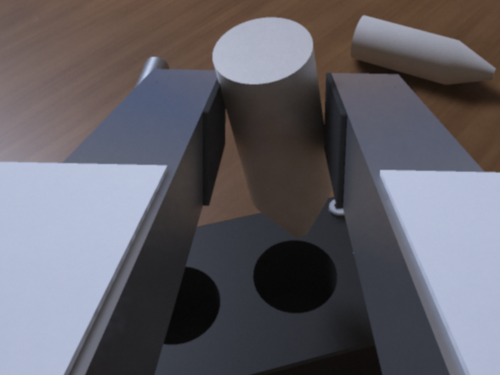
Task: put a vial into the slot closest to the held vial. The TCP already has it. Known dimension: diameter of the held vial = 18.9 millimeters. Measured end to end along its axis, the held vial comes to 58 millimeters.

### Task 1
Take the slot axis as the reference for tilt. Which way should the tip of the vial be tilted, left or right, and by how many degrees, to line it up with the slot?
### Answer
Left, 8 degrees
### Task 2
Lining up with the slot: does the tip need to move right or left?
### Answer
left
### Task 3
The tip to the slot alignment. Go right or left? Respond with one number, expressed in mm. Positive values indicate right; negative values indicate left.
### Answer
-0.7
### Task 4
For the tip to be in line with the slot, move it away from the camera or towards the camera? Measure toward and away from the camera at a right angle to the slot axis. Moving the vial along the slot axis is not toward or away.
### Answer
towards
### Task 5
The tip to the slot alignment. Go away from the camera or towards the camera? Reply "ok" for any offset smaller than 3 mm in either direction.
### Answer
ok
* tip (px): (299, 229)
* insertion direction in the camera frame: [-0.01, 0.75, 0.66]
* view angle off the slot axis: 33°
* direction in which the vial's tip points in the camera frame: [0.14, 0.72, 0.68]
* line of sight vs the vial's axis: 35°
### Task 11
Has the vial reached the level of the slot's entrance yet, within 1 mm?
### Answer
no
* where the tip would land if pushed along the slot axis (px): (297, 271)
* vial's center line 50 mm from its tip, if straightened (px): (305, 72)
